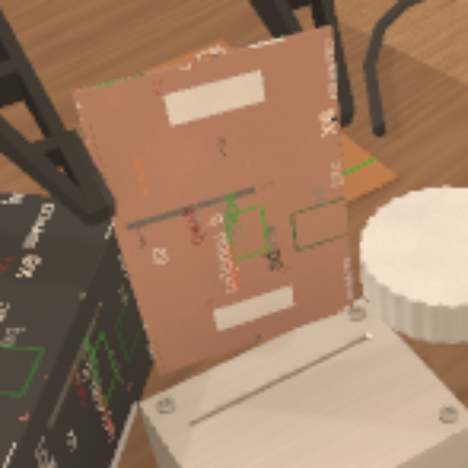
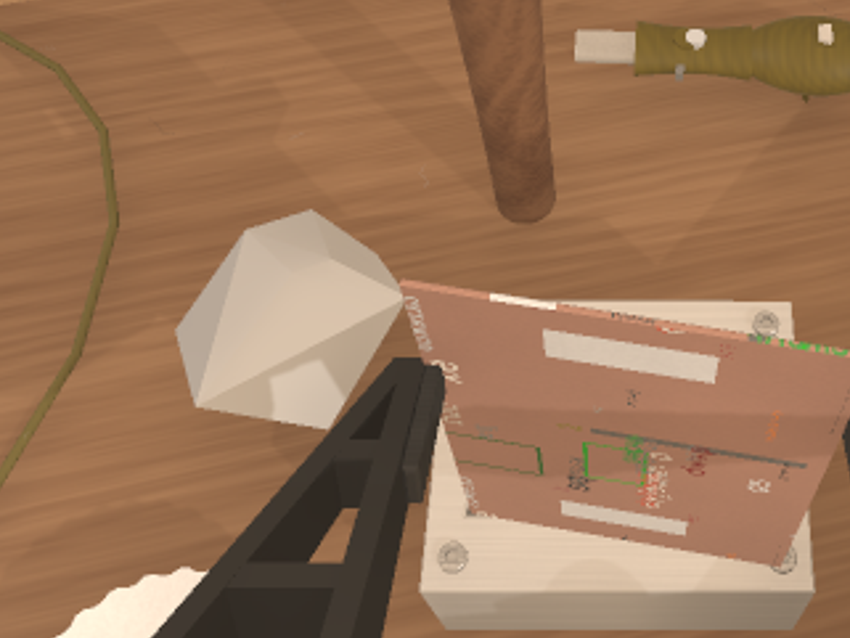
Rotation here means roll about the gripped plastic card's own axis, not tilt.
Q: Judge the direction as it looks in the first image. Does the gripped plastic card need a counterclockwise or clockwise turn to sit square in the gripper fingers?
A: Counterclockwise
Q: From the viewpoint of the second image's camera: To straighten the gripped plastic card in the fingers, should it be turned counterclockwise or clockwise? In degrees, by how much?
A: Counterclockwise, 9°
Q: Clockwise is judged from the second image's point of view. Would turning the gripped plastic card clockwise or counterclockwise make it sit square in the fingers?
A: Counterclockwise
